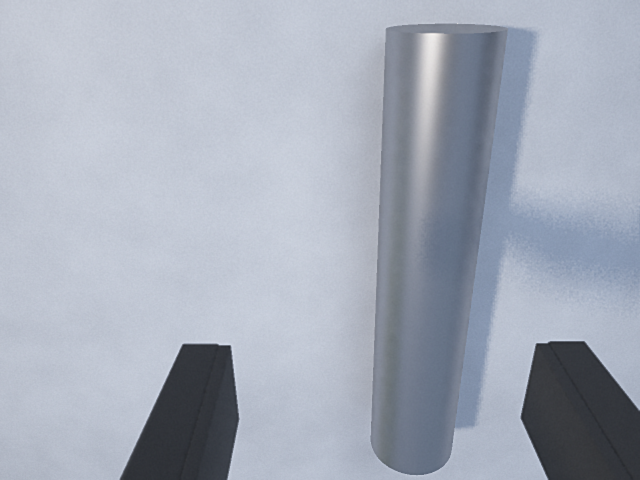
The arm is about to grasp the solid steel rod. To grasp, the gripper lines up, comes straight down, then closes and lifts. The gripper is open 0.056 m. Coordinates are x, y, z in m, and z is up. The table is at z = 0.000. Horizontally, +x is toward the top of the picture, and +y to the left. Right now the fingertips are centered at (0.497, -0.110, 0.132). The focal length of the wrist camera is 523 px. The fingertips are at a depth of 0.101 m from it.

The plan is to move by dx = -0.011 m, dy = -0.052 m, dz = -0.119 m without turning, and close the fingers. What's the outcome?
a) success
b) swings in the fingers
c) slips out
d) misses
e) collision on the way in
e
